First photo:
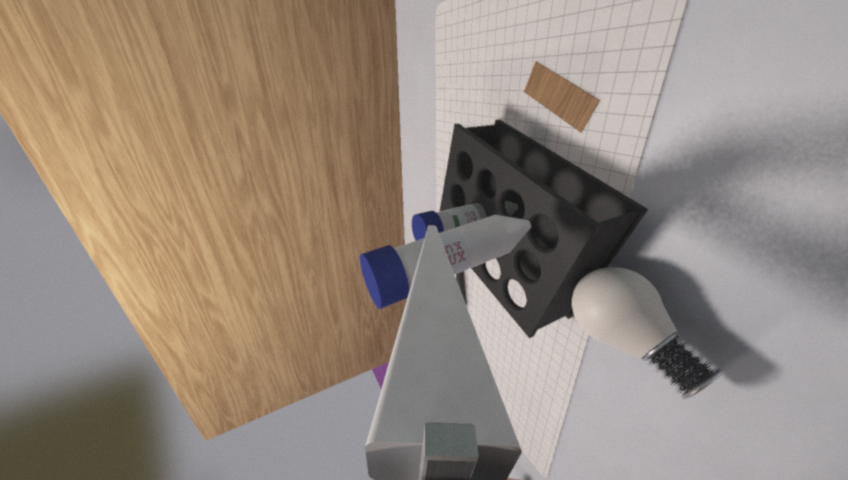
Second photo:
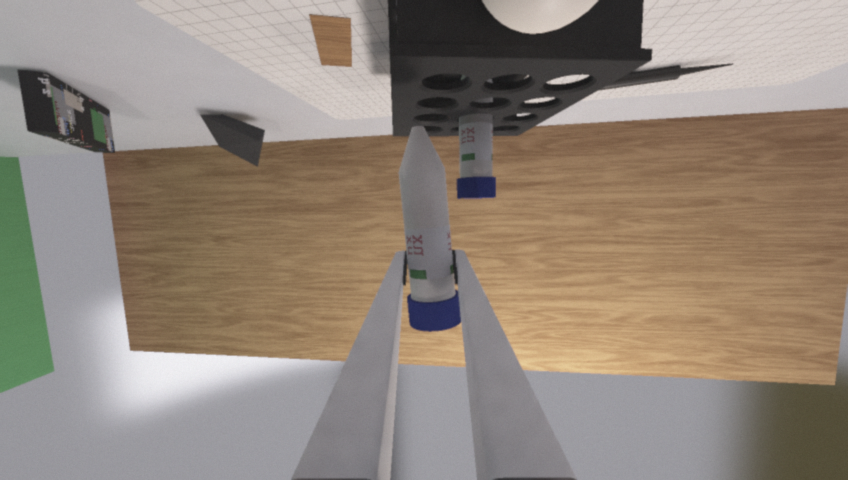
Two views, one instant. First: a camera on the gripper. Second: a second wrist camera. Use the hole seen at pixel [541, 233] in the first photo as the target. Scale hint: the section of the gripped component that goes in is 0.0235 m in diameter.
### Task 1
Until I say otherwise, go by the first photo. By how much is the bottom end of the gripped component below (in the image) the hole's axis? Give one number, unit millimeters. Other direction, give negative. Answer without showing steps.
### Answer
-8

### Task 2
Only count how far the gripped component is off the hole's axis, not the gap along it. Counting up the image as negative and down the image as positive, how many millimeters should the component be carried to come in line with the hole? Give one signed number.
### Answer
+8 mm

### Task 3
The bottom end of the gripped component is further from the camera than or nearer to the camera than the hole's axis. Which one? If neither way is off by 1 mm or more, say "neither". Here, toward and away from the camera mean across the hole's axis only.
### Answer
Nearer

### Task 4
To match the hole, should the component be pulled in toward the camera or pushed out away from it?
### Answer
Pushed out

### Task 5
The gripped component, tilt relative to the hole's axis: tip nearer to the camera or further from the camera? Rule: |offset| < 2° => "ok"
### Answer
Nearer

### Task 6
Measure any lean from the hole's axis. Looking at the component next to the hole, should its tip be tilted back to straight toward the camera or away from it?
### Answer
Its tip should be tilted back away from the camera.
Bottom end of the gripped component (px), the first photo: (527, 224)
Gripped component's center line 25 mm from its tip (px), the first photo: (494, 236)
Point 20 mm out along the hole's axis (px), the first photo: (519, 240)
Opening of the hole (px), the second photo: (445, 84)
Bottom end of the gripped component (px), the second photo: (417, 127)
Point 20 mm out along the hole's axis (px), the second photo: (446, 125)
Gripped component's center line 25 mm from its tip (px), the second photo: (422, 178)
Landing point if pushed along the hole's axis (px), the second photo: (416, 83)
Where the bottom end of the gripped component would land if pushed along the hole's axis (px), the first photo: (552, 217)
